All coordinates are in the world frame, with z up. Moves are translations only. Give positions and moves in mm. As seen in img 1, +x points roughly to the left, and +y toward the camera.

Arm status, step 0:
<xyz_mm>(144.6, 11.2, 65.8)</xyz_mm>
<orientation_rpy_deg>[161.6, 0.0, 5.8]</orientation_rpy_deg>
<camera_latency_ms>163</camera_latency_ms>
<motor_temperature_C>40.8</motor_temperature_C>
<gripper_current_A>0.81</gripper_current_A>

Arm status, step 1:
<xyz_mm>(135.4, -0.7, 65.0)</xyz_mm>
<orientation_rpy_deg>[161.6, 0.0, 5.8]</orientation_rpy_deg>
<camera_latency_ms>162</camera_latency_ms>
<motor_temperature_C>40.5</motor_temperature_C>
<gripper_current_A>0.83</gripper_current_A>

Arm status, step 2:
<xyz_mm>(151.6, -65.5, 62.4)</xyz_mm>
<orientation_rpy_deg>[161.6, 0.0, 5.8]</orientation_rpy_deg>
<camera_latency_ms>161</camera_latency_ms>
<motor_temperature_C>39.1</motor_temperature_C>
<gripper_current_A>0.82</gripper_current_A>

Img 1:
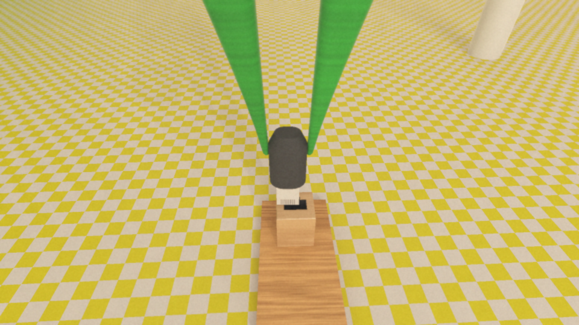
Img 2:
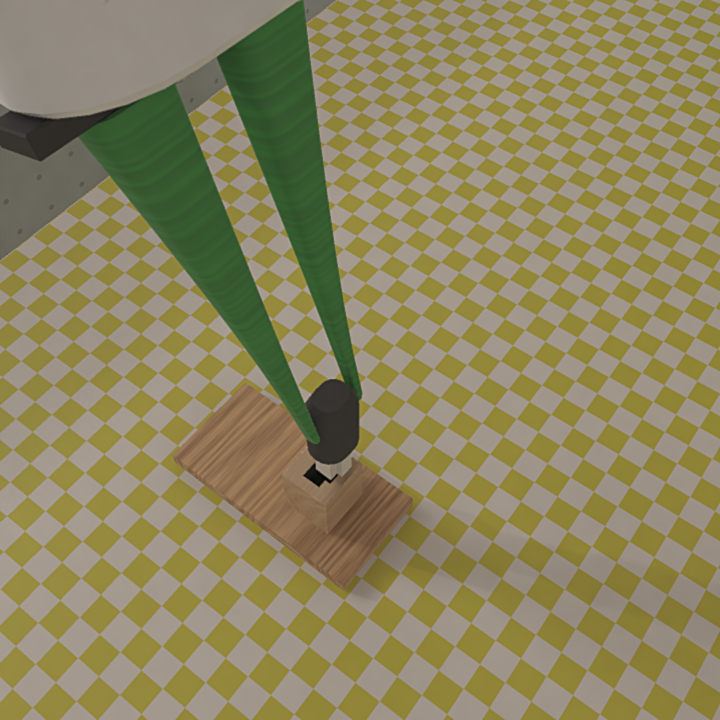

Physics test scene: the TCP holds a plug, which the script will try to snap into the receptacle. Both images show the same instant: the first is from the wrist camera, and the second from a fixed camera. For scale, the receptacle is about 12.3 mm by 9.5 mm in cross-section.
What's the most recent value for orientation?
[161.6, 0.0, 5.8]

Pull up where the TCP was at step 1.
(135.4, -0.7, 65.0)
